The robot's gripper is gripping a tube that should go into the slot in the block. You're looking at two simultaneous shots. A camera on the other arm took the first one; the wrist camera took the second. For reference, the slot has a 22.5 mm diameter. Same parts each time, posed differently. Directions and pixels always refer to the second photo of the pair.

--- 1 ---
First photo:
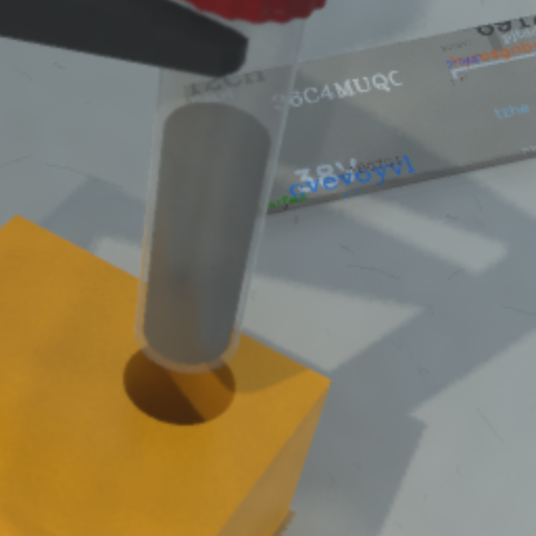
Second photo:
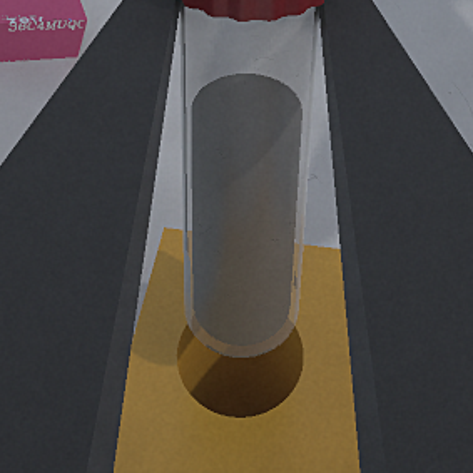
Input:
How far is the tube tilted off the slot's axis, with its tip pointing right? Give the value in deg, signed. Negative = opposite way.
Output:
0

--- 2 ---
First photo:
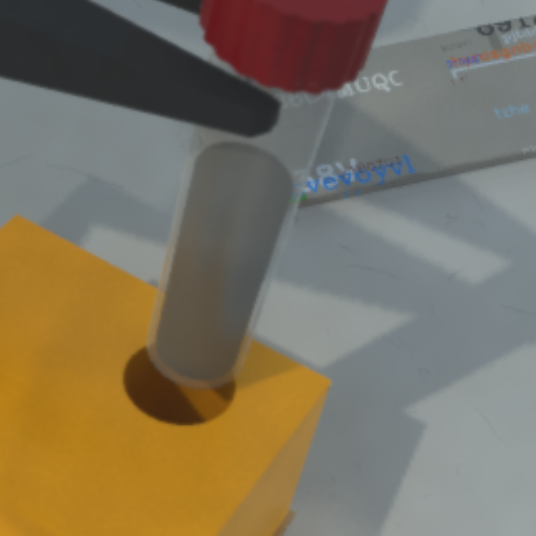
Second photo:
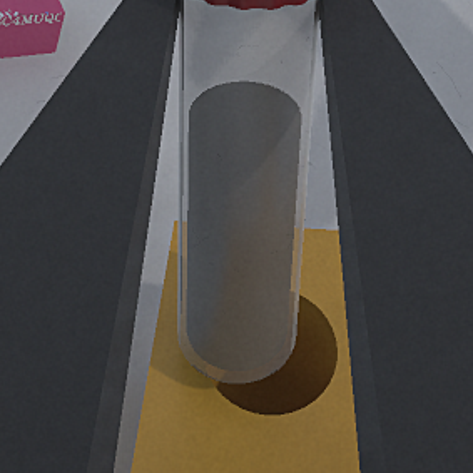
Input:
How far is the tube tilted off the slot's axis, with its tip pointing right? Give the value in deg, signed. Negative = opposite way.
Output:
0
